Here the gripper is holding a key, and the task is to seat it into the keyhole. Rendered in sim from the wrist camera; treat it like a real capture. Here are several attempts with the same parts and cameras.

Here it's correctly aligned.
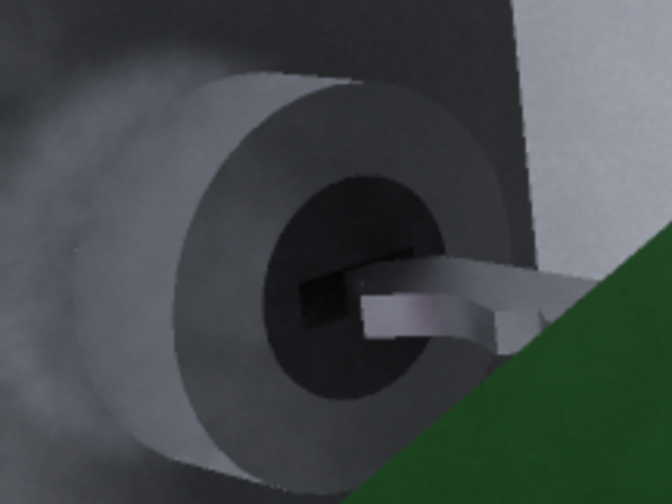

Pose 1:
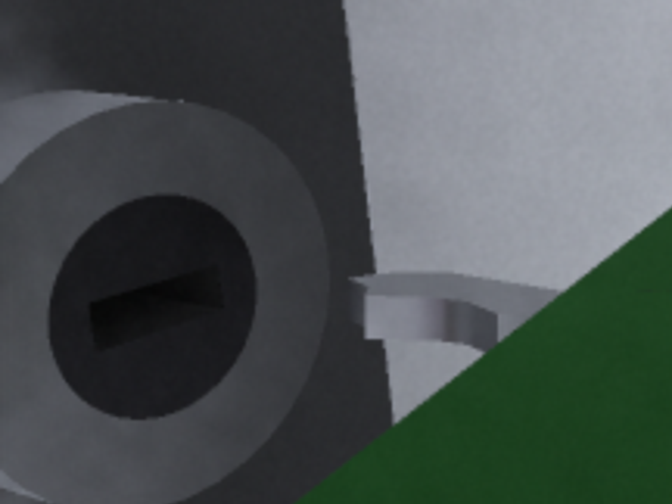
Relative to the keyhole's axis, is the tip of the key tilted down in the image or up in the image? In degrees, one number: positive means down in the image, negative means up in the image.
0
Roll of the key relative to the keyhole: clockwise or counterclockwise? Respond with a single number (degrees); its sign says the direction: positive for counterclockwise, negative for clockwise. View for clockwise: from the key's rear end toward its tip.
-8
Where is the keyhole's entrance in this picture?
x=158, y=306
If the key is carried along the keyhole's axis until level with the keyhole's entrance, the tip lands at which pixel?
x=251, y=275

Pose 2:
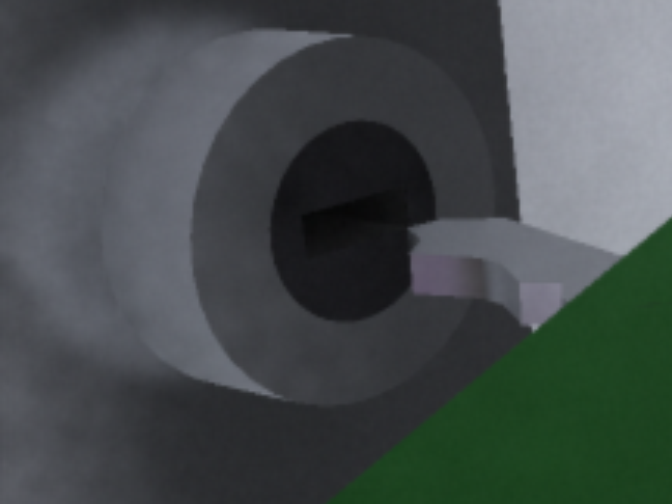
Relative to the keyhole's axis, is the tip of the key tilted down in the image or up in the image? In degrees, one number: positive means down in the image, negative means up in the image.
-6
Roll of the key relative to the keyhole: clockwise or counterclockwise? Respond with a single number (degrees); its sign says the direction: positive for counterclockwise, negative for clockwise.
0
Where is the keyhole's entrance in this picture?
x=356, y=221
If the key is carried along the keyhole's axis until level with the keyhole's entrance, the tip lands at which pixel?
x=315, y=225

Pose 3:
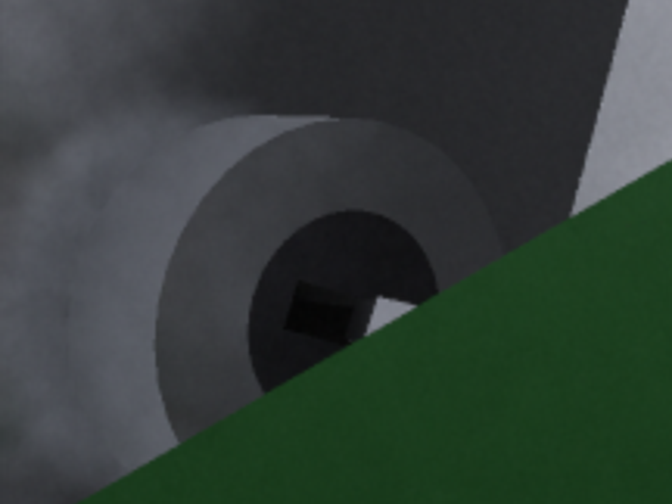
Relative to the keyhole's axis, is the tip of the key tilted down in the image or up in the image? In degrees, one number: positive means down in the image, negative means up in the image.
-2
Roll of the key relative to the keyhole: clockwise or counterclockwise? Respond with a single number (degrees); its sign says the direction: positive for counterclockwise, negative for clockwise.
-1
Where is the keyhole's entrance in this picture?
x=348, y=321
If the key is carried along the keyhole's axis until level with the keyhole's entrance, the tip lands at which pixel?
x=346, y=320

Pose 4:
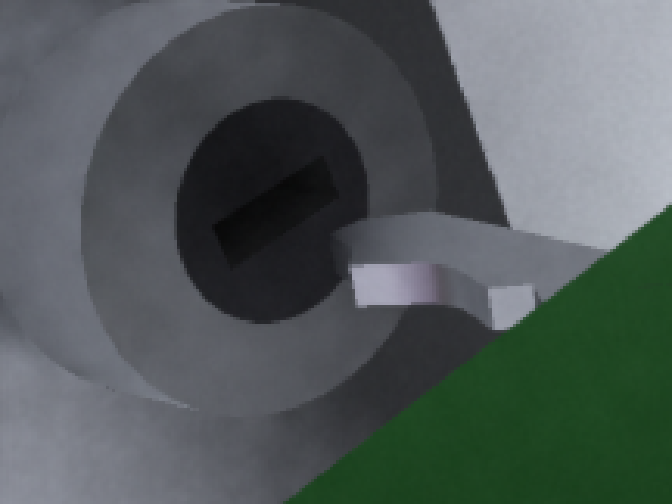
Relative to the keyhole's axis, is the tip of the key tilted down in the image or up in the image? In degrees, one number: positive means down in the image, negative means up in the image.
-3
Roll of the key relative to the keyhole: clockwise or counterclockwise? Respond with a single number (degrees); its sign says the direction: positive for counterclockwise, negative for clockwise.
-10
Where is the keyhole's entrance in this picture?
x=277, y=210
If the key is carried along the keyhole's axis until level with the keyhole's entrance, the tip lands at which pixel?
x=291, y=237

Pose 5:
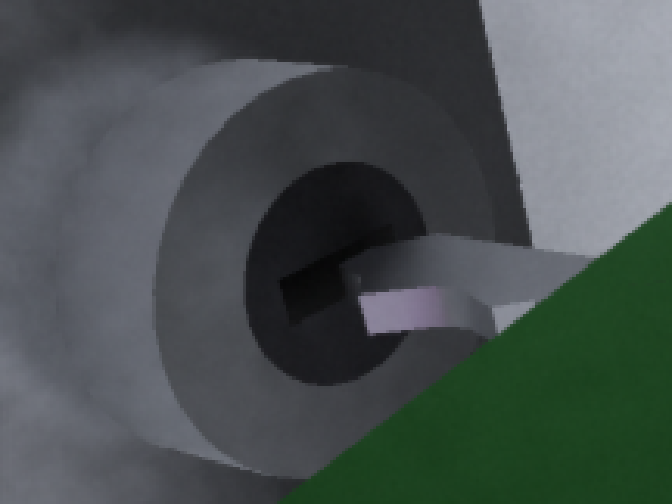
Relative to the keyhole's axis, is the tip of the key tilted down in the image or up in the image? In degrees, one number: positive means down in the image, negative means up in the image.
0
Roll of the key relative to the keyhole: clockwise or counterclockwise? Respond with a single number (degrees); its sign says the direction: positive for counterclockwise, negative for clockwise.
1
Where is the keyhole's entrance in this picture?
x=341, y=273
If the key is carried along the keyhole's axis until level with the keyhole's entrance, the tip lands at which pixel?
x=343, y=272

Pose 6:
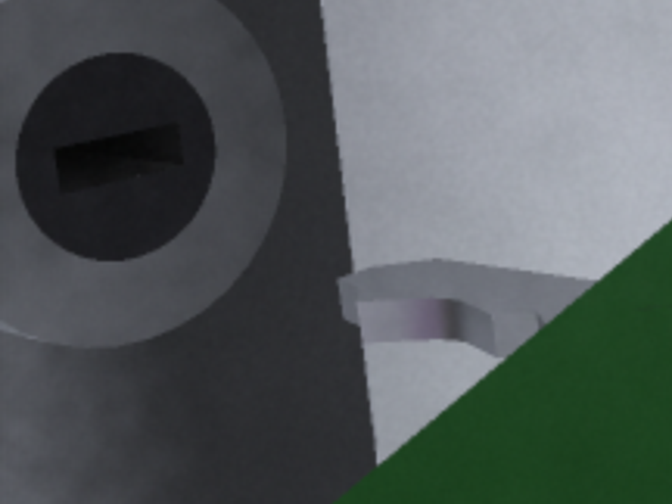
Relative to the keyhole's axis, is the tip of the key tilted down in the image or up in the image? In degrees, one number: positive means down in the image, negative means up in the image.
1
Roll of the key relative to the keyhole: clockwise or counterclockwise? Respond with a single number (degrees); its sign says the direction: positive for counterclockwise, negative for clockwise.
1
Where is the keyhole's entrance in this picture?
x=120, y=157
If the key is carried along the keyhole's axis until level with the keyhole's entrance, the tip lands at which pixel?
x=148, y=251
